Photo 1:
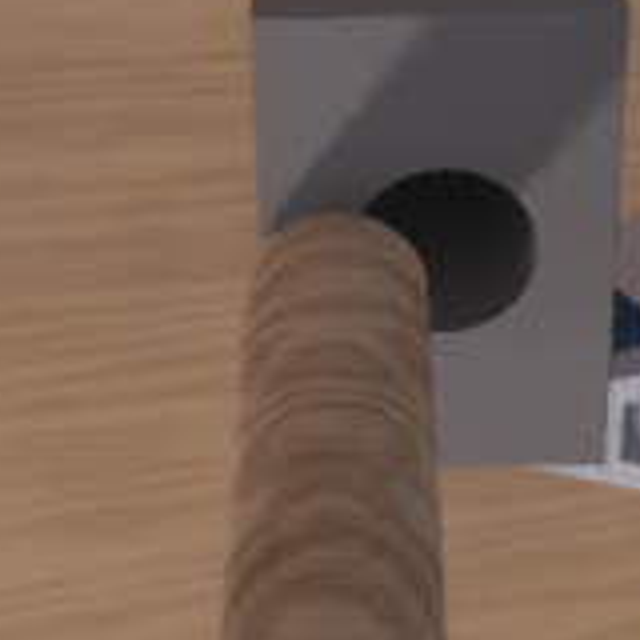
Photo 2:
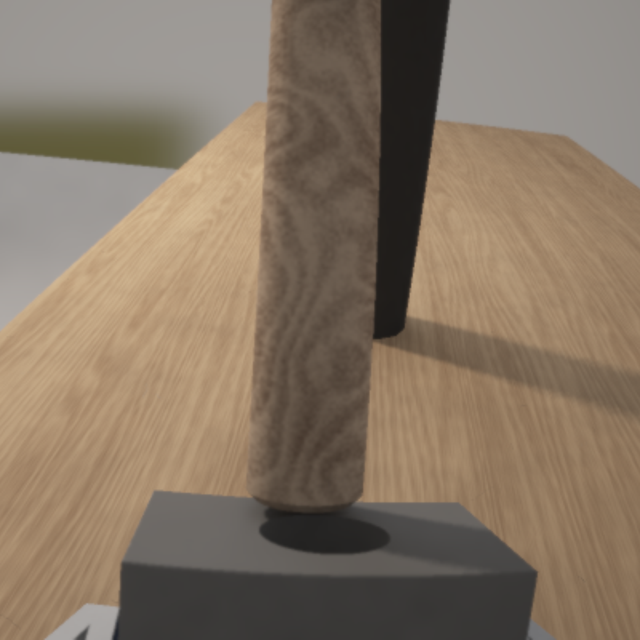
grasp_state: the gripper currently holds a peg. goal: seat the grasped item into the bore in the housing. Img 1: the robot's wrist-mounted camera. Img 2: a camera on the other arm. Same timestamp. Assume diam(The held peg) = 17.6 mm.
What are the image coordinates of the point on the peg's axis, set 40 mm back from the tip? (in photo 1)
[334, 540]
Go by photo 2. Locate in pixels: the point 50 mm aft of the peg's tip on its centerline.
[321, 171]
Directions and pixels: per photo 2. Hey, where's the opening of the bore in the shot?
[324, 533]
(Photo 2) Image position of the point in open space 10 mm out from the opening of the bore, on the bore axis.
[330, 464]
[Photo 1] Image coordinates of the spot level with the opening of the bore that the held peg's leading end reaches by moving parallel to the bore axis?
[336, 274]
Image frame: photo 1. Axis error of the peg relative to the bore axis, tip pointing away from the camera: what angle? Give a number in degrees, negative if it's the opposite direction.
-0.7
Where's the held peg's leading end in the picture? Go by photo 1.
[336, 285]
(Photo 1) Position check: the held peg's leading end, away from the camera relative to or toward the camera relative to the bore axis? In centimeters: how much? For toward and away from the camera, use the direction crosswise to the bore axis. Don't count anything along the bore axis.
away, 0.19 cm
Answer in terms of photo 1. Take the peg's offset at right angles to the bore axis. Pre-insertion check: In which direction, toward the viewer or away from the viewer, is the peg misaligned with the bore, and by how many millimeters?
Away from the viewer, 1.9 mm
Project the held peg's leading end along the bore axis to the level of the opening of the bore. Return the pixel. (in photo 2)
[302, 512]
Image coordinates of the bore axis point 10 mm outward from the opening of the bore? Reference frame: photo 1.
[448, 306]
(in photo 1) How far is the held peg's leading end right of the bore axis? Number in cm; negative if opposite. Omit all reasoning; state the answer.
-1.05
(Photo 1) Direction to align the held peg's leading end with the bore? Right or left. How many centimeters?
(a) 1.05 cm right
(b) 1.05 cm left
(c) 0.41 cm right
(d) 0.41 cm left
a
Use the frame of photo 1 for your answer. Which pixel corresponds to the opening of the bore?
[443, 252]
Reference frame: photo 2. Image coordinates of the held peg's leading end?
[303, 499]
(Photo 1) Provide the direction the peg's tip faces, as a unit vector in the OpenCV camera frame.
[0.01, -0.56, 0.83]
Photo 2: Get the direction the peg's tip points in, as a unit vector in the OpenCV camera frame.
[-0.06, 0.99, -0.13]
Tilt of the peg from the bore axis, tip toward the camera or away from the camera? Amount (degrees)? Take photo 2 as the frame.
toward, 0.2°
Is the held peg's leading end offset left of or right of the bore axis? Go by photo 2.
left
